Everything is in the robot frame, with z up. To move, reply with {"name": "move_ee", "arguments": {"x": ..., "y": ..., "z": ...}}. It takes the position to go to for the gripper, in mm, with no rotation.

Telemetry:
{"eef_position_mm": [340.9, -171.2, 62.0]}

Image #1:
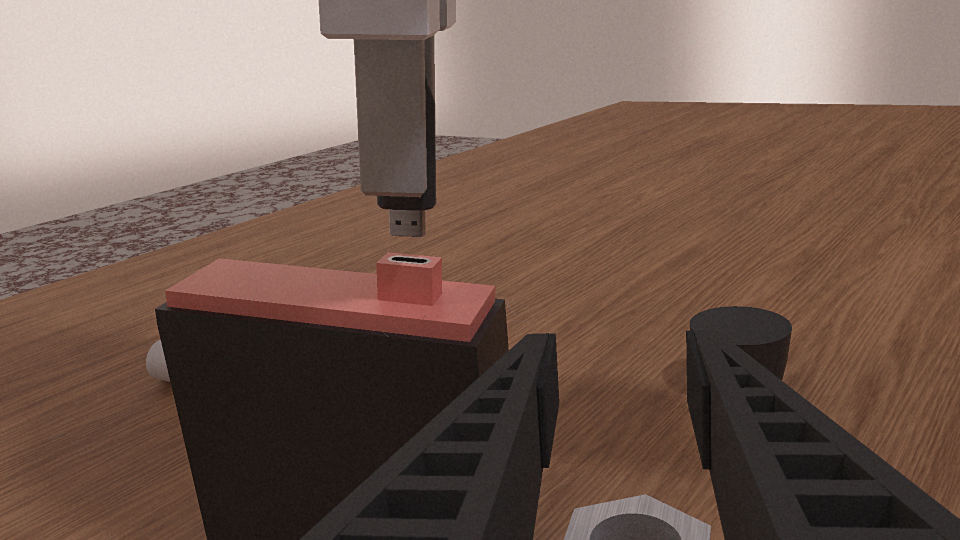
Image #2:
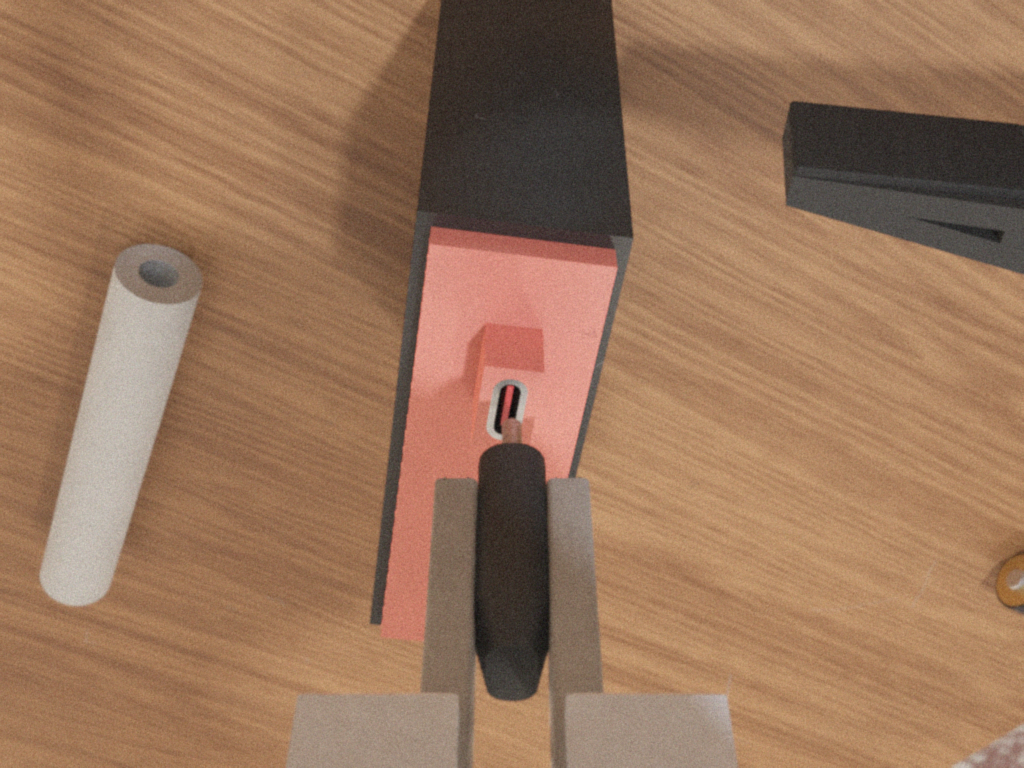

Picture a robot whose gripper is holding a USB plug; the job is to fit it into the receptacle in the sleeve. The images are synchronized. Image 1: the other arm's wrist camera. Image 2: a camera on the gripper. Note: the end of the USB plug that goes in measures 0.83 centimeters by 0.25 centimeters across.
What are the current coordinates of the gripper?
[340.9, -171.2, 62.0]
